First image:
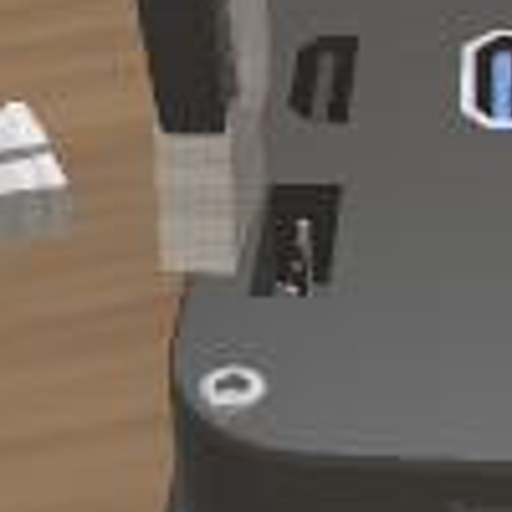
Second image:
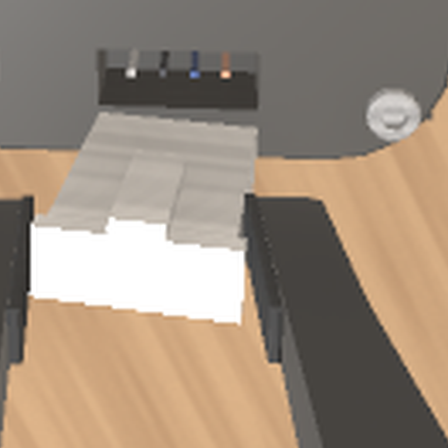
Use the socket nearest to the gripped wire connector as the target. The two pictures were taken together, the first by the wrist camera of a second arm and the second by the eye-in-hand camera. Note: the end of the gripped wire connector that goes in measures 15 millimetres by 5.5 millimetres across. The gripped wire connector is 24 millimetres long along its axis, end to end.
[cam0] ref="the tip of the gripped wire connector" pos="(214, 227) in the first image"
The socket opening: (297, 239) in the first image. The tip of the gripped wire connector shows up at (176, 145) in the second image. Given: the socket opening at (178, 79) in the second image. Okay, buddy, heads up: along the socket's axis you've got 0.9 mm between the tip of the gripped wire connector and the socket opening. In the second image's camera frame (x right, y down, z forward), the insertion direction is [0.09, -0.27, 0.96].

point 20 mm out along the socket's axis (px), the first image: (283, 9)
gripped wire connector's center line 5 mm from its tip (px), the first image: (212, 169)
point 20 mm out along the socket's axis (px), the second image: (169, 177)
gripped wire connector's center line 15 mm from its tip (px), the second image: (152, 219)
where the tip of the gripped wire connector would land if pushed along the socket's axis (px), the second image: (177, 141)
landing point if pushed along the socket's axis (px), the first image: (215, 237)
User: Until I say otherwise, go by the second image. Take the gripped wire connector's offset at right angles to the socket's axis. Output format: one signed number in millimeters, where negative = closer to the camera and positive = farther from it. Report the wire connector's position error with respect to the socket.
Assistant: 6.3
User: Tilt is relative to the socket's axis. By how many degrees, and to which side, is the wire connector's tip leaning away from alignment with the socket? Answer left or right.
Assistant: 6 degrees, right
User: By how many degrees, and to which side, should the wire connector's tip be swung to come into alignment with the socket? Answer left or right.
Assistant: 6 degrees, left
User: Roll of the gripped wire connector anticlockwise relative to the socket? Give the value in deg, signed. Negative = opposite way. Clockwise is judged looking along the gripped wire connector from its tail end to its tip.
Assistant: -2
